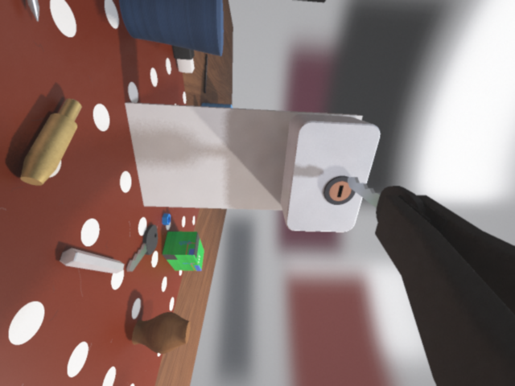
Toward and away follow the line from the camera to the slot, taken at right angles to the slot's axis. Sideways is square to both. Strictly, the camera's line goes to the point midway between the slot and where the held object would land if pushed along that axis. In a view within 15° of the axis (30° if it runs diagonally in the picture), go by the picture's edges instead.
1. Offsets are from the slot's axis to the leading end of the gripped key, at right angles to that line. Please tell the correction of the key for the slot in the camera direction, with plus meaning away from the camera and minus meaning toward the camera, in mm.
+8.1 mm
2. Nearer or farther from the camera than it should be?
nearer
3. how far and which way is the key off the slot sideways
8.4 mm right
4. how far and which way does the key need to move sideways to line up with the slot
8.4 mm left
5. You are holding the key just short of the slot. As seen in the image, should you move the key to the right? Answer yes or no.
No
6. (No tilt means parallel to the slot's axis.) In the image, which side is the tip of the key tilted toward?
Left
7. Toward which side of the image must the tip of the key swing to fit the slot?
Right
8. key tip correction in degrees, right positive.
6.4
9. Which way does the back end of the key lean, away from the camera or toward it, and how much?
Away from the camera, 7.1 degrees.
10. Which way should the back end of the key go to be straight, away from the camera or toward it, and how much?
Toward the camera, 7.1 degrees.
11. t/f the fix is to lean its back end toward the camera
true
